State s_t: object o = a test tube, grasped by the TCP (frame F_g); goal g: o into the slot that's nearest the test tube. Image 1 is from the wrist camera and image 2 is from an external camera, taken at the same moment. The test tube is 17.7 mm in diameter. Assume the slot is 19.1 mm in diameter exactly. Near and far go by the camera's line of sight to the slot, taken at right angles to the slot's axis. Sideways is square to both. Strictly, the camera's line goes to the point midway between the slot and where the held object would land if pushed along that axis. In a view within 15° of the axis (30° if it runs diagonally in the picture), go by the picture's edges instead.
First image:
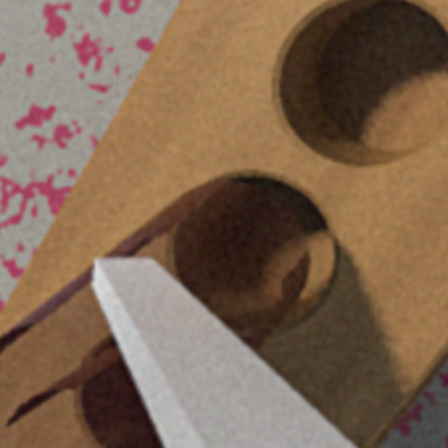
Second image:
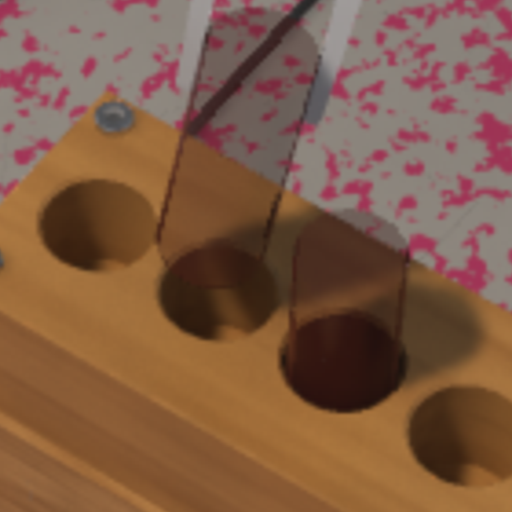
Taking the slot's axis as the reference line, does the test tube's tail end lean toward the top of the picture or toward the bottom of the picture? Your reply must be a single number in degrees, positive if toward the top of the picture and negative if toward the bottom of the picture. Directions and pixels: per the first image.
-5
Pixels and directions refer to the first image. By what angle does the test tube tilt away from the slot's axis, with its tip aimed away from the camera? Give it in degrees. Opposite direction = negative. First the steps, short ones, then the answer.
If it were straight, the test tube would be seen about 17° from end-on
It's seen about 23° from end-on
Its tail end leans 23 - 17 = 6° further from the camera, so its tip points nearer to the camera
=> -6
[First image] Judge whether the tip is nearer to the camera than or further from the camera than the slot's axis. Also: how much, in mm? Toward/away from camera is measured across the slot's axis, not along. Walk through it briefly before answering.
The first image: tip at [231, 254], slot at [249, 254]
The second image: tip at [209, 246], slot at [218, 290]
Let g be the gap along the axis, d the offset away from the first image's camera, and s the offset downward in the first image
s ≈ -1.2 mm
In the first image it looks 1.6 mm out along the axis: 0.28 g + 0.96 d + 0.01 s = 1.6
In the second image it looks 6.8 mm out along the axis: 0.6 g - 0.66 d + 0.44 s = 6.8
Solving: g = 10.6 mm, d = -1.4 mm
=> 1.4 mm nearer
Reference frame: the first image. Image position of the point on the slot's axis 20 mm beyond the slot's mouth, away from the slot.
[203, 283]
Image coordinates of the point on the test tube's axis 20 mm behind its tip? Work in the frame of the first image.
[175, 309]
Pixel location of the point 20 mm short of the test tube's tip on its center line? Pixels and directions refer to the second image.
[229, 171]
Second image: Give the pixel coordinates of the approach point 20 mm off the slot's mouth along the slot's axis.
[222, 212]
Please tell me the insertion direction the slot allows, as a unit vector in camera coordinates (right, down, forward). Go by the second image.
[-0.01, 0.69, 0.73]
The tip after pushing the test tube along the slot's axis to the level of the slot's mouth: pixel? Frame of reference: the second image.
[208, 286]
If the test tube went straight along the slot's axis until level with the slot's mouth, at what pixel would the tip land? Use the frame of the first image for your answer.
[254, 240]
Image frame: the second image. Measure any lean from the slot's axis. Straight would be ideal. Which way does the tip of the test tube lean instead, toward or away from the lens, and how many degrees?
Away from the lens, 2°
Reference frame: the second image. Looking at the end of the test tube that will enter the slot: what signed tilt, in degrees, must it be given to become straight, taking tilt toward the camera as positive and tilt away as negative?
2°
